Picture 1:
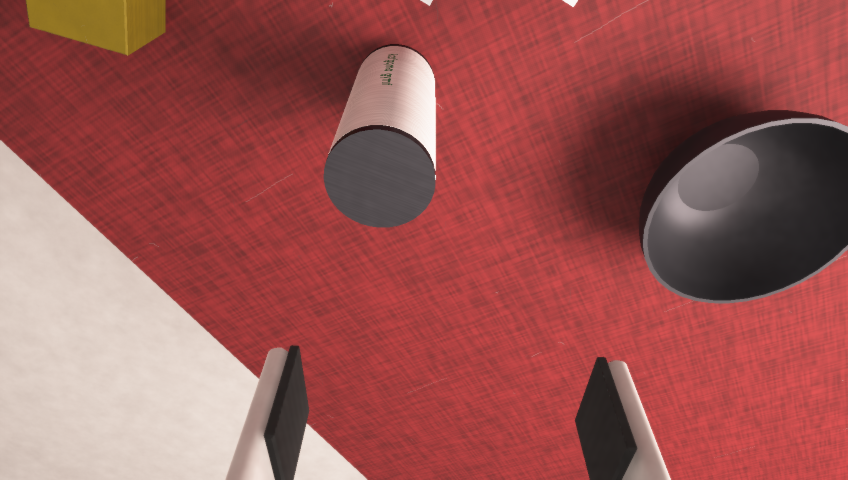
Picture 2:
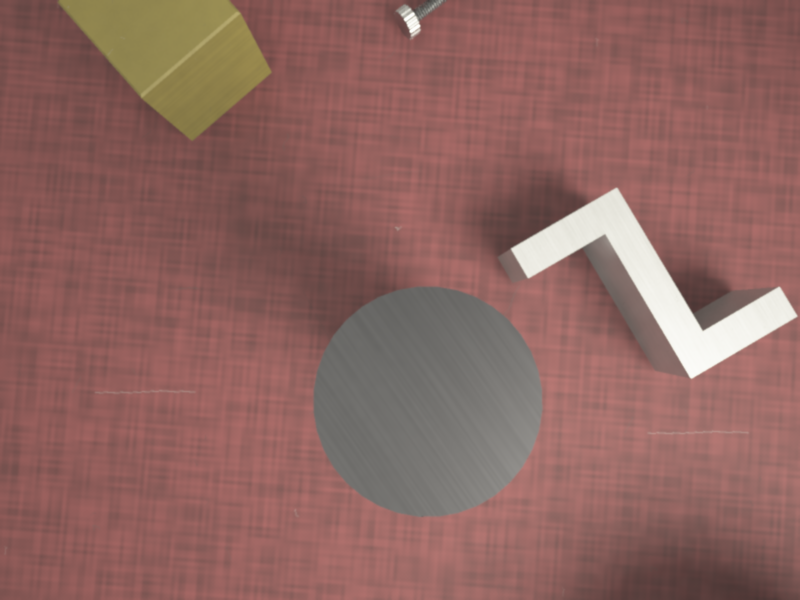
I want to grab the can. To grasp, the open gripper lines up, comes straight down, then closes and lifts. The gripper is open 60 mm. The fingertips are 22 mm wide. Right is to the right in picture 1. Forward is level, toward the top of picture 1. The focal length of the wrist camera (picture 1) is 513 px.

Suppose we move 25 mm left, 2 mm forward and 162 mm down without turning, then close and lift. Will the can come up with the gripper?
No.

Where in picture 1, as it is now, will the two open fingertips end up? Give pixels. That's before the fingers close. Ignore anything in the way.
(322, 95) and (450, 101)
